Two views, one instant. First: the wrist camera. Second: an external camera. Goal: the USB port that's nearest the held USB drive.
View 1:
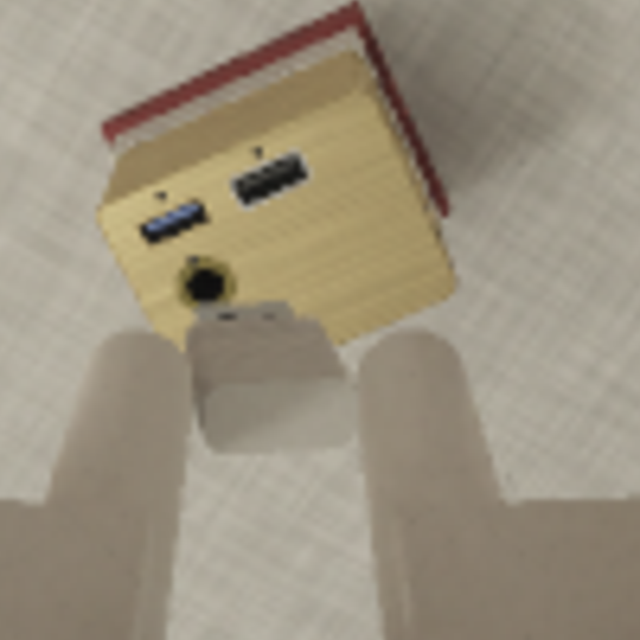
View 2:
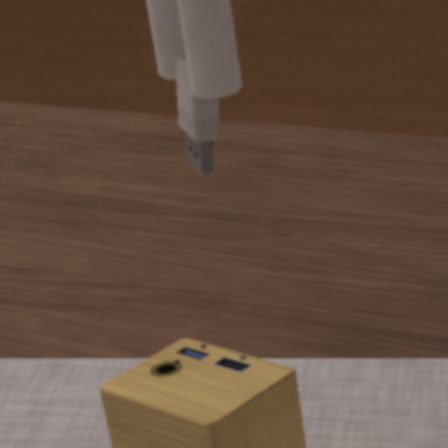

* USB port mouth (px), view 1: (270, 179)
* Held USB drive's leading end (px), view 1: (242, 319)
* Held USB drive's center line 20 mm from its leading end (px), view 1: (263, 371)
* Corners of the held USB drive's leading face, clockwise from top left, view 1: (196, 304), (288, 300), (288, 333), (196, 337)
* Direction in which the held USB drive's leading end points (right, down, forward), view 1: [-0.13, -0.22, 0.97]
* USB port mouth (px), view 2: (232, 364)
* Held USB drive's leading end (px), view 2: (200, 167)
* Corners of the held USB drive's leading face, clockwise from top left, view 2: (187, 161), (200, 159), (214, 173), (201, 175)
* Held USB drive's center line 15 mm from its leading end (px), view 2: (198, 122)
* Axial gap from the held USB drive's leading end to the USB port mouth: 68.7 mm
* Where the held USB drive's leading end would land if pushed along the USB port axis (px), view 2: (232, 359)
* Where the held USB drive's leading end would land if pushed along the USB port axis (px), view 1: (250, 172)

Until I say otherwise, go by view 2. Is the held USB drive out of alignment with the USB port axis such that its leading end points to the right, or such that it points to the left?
Left

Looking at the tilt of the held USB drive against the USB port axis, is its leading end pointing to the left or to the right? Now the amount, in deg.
6° left

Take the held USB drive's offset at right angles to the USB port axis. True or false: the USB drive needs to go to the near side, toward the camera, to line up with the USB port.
True

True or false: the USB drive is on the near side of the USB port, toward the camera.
False

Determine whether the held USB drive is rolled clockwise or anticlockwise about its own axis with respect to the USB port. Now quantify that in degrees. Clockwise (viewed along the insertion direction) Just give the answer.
25° clockwise

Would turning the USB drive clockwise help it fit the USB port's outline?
No.

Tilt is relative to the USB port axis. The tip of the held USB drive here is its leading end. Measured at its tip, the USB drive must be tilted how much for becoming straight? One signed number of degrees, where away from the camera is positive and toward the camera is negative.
-7°
